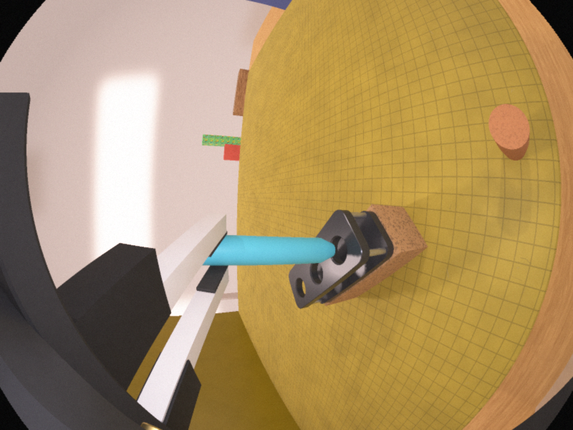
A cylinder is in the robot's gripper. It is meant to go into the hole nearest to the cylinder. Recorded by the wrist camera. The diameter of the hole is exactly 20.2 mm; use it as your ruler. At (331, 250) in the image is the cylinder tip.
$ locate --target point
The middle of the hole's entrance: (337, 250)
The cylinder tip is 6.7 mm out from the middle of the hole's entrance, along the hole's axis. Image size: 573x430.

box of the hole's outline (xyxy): [329, 237, 346, 263]
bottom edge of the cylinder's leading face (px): (331, 256)
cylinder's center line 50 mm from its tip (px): (266, 250)
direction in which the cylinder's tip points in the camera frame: [0.90, 0.05, 0.44]
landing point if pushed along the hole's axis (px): (338, 249)
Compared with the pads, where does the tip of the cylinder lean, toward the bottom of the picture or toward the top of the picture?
down
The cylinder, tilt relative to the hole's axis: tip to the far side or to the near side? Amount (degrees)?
far side, 2°
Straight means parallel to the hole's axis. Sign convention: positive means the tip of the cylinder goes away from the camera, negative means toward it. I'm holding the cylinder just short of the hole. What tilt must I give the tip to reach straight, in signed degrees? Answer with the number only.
-2
